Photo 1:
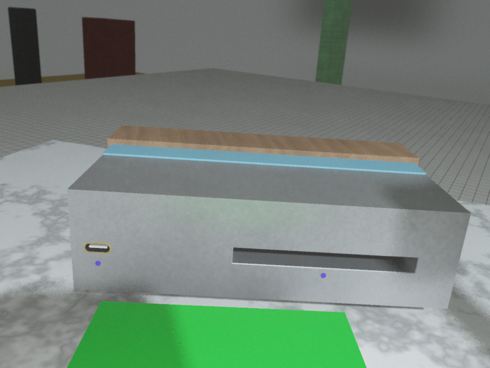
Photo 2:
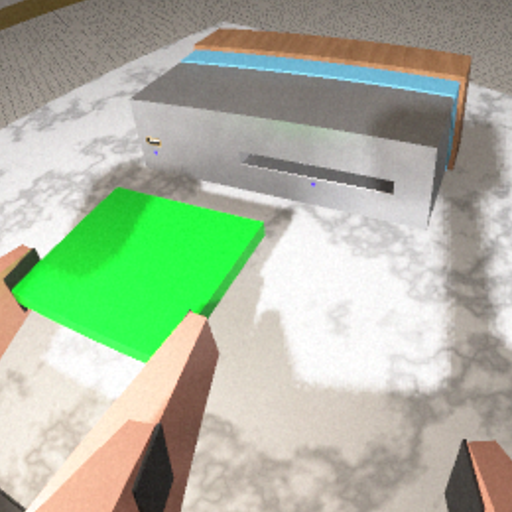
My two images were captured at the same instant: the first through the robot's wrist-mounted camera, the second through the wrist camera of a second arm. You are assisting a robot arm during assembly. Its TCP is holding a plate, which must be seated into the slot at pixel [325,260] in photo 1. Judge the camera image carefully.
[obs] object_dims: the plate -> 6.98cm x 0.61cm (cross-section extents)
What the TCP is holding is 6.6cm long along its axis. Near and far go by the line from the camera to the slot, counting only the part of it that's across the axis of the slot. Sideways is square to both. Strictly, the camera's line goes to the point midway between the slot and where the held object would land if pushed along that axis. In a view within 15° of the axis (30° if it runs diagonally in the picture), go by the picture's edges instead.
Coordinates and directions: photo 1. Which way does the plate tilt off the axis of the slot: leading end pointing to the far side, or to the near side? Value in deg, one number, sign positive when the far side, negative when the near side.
2.0

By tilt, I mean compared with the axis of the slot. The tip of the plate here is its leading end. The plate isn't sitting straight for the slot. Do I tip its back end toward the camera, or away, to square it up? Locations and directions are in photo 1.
Away

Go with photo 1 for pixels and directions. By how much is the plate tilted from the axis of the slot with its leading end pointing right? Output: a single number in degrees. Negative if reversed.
-1.1

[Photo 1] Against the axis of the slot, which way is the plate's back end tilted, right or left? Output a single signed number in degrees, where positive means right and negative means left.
1.1

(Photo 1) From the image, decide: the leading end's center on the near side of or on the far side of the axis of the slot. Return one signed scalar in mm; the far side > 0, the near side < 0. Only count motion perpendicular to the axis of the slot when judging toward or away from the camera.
-11

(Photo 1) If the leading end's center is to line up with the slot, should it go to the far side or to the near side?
far side

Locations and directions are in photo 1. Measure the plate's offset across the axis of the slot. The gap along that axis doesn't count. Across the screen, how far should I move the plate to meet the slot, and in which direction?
35 mm to the right

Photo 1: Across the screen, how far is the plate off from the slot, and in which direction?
35 mm to the left
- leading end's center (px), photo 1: [223, 315]
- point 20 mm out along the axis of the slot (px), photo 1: [335, 289]
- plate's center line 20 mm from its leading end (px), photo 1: [221, 361]
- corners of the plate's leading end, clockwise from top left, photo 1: [101, 300], [344, 311], [342, 329], [101, 319]
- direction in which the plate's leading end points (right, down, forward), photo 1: [-0.02, -0.30, 0.95]
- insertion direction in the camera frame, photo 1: [-0.01, -0.33, 0.94]
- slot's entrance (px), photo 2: [312, 172]
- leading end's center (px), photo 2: [185, 208]
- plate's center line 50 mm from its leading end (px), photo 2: [108, 296]
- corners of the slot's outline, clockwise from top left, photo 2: [239, 152], [393, 181], [392, 194], [241, 164]
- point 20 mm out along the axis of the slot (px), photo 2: [294, 200]
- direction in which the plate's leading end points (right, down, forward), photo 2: [0.32, -0.57, 0.76]
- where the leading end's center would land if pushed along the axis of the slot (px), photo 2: [236, 151]
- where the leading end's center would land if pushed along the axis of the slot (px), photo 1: [228, 248]
